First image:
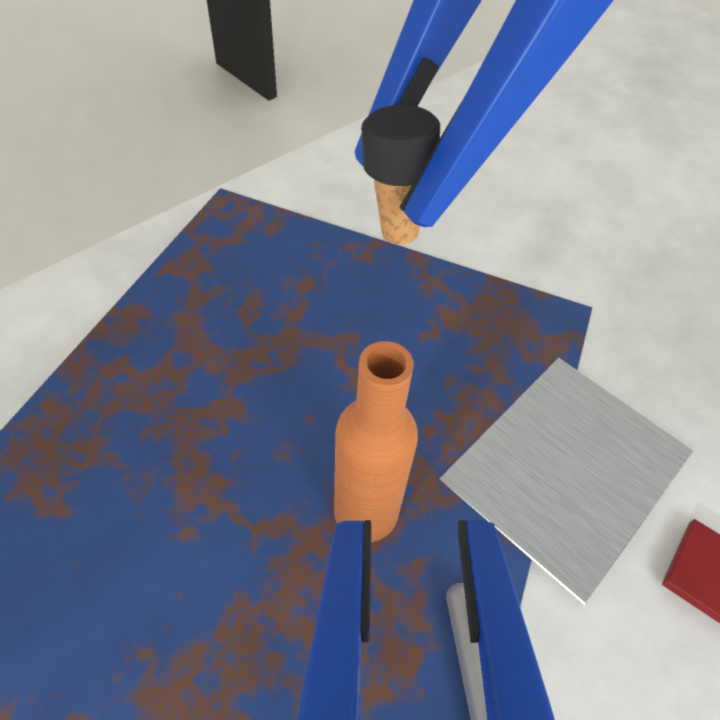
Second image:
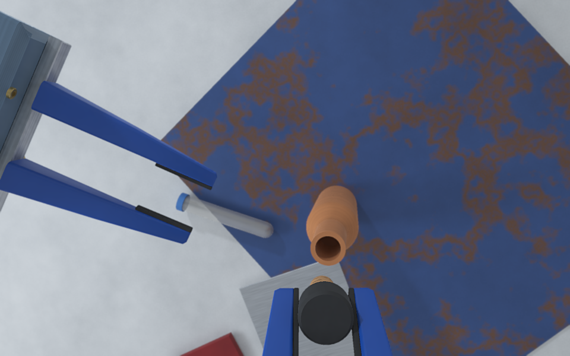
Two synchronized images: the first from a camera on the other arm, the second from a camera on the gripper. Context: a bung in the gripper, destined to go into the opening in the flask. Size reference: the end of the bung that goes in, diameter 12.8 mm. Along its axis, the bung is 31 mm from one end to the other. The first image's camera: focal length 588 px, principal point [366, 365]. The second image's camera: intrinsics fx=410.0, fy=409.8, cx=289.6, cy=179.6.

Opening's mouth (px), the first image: [386, 362]
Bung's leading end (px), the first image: [400, 232]
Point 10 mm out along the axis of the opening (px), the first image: [388, 344]
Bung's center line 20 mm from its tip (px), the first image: [400, 164]
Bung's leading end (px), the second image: [322, 287]
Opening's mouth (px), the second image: [327, 248]
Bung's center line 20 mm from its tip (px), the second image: [324, 306]
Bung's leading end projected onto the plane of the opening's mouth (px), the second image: [329, 247]
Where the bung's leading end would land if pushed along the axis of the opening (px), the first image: [383, 361]
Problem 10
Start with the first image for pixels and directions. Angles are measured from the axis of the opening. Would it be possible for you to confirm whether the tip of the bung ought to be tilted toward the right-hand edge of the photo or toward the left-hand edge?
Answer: It ought to be tilted toward the left-hand edge.
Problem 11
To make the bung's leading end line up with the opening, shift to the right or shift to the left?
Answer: Right
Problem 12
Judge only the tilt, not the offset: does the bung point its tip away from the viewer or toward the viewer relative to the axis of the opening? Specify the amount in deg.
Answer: Toward, 4 degrees
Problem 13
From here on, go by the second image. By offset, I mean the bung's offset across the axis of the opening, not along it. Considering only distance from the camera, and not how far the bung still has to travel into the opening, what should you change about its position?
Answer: Move it farther from the camera
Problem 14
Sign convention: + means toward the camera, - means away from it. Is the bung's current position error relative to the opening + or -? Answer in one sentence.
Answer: The error is +.
